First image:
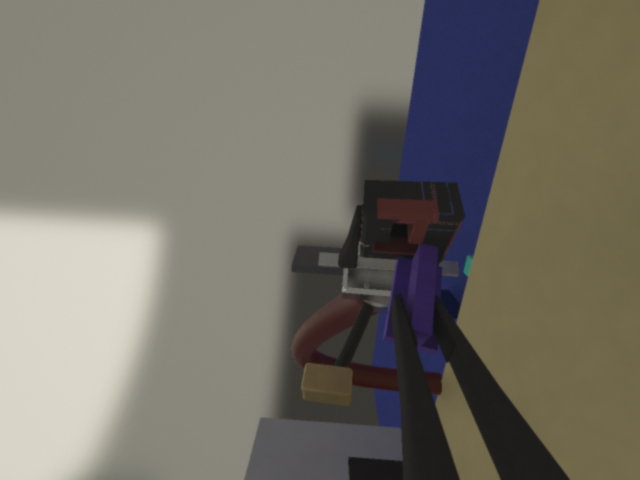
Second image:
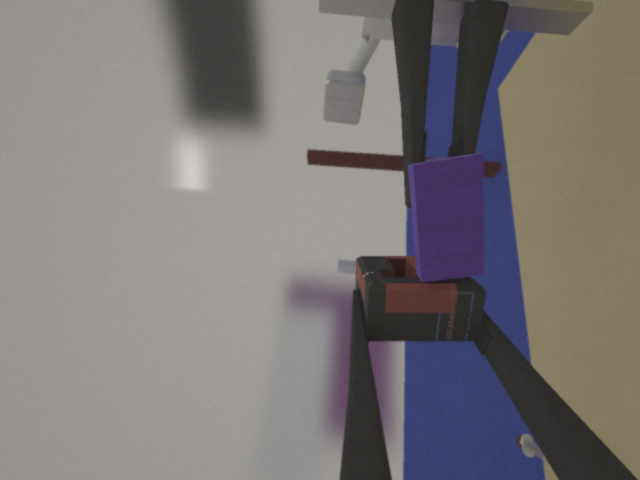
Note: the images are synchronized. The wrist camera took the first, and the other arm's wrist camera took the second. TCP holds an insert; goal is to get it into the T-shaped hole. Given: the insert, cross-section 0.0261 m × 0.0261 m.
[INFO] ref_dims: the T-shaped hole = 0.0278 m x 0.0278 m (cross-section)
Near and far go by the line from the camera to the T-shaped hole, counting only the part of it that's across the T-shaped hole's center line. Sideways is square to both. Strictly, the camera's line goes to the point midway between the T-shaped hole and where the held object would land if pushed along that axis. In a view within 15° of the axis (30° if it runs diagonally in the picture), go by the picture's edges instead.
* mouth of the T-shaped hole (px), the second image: (403, 266)
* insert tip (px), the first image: (422, 257)
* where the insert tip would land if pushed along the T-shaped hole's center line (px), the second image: (440, 274)
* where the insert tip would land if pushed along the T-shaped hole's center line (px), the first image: (421, 252)
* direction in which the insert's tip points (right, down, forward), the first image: [0.29, -0.78, 0.55]
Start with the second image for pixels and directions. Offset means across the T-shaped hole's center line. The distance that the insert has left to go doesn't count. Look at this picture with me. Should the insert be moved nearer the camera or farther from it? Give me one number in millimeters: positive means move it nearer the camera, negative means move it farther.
-5.0 mm
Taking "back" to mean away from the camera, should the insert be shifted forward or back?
back
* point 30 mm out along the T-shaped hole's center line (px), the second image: (408, 209)
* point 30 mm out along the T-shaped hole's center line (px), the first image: (402, 285)
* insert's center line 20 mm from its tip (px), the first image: (419, 286)
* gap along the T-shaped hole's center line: 3.9 mm
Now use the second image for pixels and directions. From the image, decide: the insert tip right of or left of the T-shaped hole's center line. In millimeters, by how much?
17.8 mm right
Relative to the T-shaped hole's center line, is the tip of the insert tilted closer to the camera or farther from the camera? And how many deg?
4.1 deg farther
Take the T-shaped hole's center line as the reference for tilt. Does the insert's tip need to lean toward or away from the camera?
It needs to lean toward the camera.
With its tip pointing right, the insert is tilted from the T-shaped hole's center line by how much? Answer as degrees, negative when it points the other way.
8.7
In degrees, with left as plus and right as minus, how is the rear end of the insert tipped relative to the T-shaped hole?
+8.7°
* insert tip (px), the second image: (441, 267)
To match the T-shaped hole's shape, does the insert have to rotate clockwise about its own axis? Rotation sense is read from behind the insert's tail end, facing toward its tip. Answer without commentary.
no
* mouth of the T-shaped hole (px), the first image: (399, 239)
